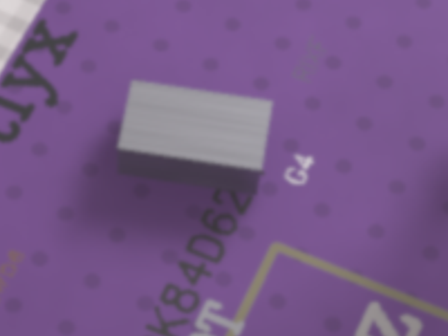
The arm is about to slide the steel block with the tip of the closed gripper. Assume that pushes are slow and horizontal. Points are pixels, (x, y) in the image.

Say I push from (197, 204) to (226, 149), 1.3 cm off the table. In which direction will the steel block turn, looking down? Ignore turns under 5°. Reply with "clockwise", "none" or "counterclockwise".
counterclockwise
